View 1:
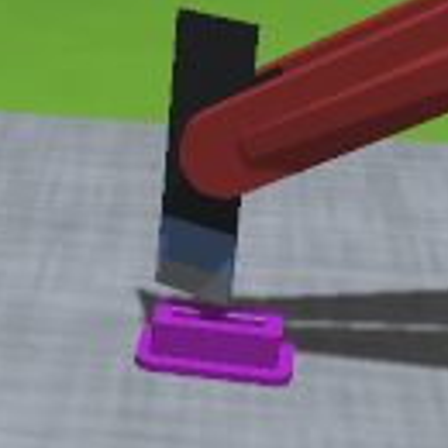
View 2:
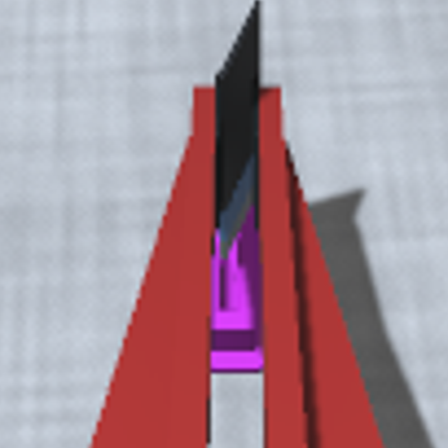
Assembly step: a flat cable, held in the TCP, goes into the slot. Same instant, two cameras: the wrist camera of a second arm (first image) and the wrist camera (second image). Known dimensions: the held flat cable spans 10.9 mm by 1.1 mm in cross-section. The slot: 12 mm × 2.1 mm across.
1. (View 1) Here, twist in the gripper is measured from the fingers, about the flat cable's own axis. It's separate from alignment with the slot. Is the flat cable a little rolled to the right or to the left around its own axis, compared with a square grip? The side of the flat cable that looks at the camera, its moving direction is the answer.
left
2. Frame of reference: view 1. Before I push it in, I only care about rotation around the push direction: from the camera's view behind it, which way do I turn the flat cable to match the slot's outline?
Counterclockwise
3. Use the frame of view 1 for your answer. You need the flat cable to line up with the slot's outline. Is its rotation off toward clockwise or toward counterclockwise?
It's off toward clockwise.
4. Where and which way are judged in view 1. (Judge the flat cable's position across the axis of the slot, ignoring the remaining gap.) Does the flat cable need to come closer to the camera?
Yes.
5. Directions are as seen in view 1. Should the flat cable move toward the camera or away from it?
toward
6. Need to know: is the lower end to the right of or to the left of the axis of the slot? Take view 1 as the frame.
left
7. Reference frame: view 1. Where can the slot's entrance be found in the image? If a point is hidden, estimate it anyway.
(218, 317)
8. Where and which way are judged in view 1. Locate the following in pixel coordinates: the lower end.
(192, 292)
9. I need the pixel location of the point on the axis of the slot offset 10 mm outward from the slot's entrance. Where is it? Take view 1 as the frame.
(225, 249)
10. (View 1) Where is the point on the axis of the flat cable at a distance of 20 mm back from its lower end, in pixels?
(205, 152)
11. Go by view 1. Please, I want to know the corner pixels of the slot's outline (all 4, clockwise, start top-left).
(174, 308), (264, 318), (263, 326), (172, 315)
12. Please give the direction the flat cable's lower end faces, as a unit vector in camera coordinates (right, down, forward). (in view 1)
[-0.03, 0.88, 0.48]
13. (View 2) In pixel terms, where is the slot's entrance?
(229, 259)
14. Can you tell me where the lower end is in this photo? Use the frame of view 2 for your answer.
(240, 218)
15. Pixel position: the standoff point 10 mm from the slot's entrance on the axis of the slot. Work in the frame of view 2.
(228, 215)
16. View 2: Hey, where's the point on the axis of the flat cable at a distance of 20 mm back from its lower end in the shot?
(240, 126)
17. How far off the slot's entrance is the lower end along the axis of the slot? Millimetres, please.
2.5 mm
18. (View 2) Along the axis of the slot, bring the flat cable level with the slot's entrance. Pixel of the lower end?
(240, 228)
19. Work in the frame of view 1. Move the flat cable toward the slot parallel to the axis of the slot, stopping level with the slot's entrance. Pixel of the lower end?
(191, 308)
